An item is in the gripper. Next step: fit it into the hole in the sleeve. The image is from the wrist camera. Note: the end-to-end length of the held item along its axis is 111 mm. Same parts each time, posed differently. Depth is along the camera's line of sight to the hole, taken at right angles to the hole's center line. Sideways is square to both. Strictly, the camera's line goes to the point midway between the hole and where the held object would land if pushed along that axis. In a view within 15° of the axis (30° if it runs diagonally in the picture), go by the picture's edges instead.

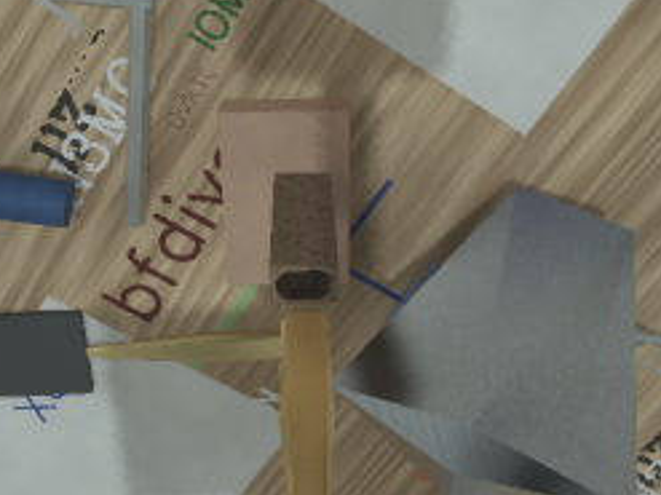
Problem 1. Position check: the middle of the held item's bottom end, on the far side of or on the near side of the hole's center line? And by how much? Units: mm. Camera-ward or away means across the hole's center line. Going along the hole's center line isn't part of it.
0 mm
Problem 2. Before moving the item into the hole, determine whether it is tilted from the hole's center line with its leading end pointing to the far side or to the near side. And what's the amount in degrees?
0°
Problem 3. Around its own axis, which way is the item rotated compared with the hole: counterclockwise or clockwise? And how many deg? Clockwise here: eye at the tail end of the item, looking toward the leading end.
0°
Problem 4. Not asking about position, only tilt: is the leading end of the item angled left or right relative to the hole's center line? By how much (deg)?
0°

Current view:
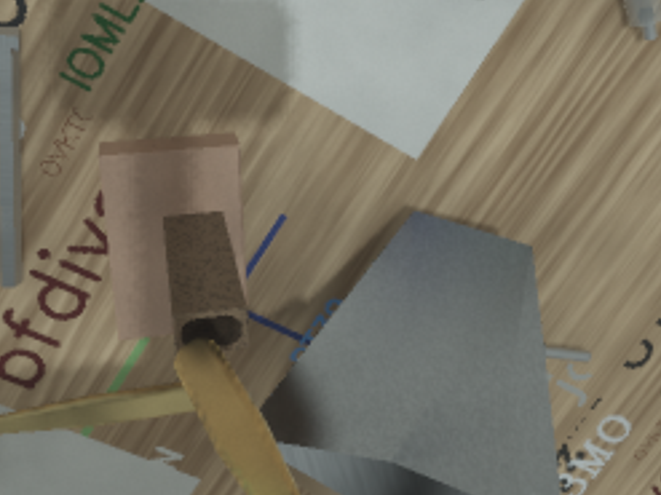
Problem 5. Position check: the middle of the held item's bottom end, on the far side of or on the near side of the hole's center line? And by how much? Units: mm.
Far side, 2 mm
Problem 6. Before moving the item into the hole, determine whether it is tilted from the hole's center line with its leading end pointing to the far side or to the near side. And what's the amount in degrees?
Far side, 2°
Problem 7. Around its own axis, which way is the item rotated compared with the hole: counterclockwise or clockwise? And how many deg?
Counterclockwise, 25°
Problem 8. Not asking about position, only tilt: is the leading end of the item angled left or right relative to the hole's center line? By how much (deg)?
Left, 12°

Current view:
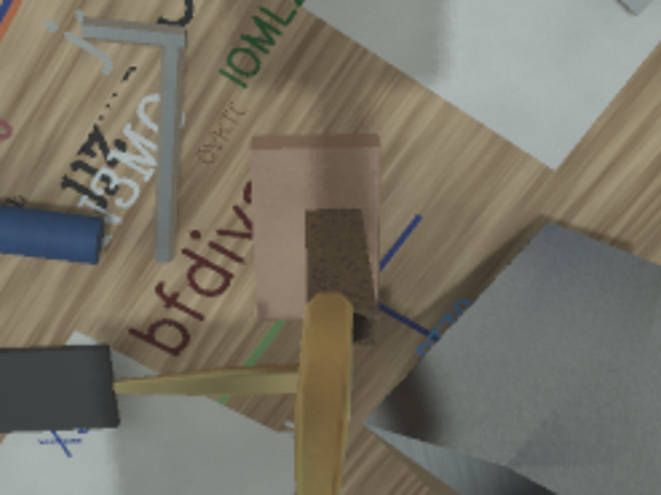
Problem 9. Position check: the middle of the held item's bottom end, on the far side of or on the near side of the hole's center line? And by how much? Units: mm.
Near side, 13 mm
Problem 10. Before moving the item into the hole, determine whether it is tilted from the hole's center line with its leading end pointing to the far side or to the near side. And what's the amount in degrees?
Near side, 4°
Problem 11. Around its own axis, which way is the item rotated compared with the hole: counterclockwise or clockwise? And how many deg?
0°
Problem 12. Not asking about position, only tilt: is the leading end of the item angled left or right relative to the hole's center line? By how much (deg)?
Right, 4°

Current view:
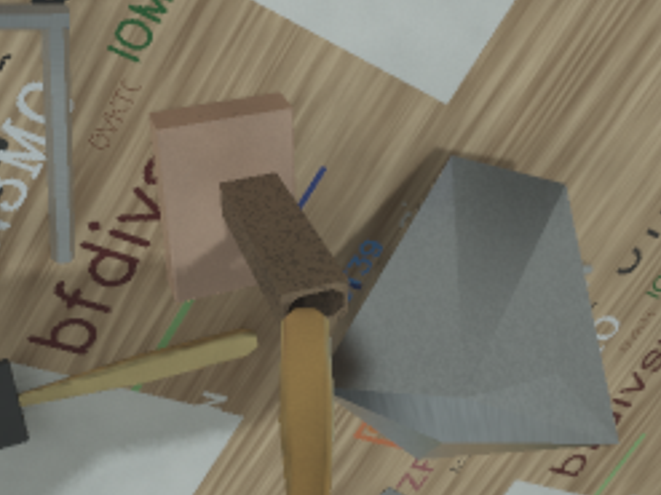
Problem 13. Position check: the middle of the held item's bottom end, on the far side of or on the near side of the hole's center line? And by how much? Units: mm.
Near side, 4 mm
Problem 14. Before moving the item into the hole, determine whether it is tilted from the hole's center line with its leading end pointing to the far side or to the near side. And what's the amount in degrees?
Far side, 13°
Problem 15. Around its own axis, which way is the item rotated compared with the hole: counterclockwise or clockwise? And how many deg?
Clockwise, 1°
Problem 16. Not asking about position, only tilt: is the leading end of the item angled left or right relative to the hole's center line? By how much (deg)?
Right, 15°

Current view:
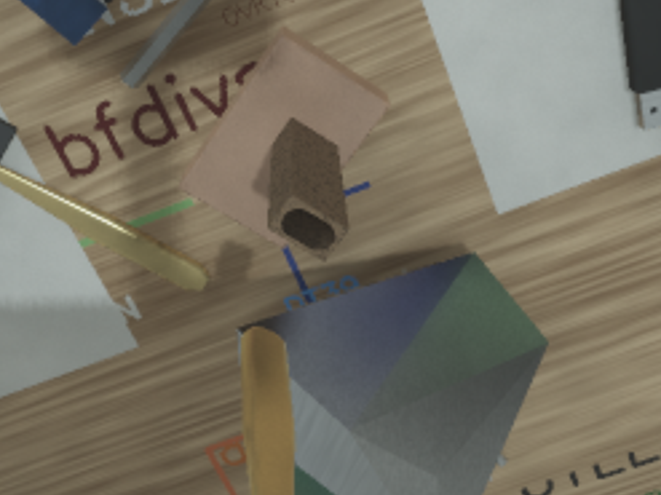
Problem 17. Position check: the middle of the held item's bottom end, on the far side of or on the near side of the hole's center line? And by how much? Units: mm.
Far side, 17 mm
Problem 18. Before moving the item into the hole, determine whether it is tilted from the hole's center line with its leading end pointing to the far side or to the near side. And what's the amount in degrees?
Far side, 4°
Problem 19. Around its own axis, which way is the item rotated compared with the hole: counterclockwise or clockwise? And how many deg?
Counterclockwise, 10°
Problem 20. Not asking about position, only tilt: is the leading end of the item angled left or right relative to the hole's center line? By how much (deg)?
Left, 3°

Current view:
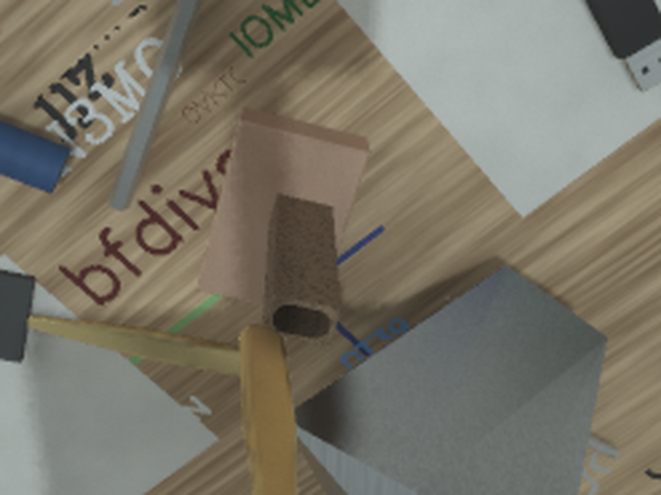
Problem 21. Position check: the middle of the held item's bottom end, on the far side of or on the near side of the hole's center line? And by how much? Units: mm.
Near side, 1 mm
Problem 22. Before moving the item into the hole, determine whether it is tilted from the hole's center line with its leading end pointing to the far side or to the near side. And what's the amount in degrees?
Far side, 4°
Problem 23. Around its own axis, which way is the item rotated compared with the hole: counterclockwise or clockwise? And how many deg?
Clockwise, 2°
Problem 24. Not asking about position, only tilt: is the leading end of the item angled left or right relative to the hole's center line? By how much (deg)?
Left, 4°
